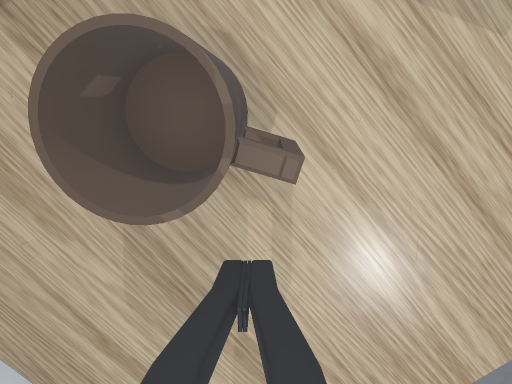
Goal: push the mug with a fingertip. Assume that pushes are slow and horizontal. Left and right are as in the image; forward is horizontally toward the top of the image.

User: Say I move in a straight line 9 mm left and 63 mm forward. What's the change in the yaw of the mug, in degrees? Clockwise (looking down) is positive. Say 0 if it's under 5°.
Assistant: -19

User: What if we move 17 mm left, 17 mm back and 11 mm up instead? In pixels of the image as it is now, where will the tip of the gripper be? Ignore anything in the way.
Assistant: [209, 314]

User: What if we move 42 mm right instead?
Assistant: [339, 271]

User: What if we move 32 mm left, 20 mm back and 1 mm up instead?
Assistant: [180, 307]

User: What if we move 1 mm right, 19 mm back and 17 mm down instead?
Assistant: [251, 285]

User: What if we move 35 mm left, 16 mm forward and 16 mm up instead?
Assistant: [158, 252]

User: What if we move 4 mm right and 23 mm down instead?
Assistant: [258, 248]

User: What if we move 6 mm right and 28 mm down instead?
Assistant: [260, 244]
